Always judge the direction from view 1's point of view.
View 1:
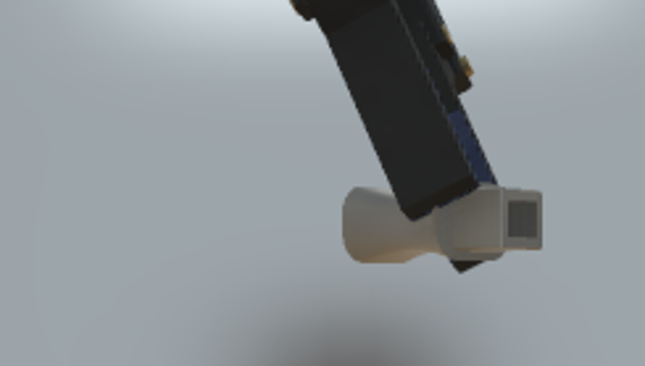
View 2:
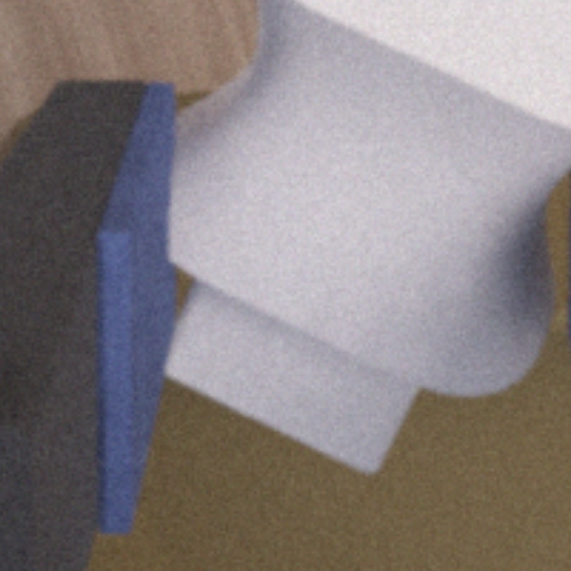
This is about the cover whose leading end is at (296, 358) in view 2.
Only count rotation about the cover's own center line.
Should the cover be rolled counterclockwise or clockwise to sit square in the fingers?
Clockwise
